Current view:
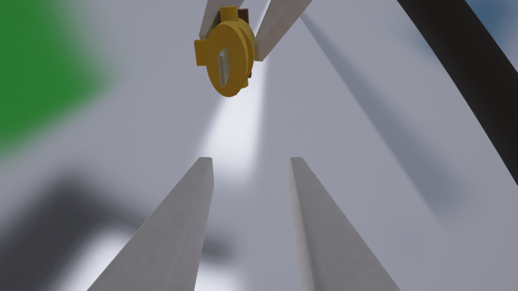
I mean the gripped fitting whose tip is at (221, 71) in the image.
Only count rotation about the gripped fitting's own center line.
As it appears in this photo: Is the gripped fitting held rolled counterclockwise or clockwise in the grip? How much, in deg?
counterclockwise, 6 degrees
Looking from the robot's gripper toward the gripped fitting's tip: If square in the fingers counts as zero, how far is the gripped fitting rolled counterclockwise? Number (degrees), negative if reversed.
-6
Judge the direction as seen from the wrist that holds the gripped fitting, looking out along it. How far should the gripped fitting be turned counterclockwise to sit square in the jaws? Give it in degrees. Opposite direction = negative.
+6
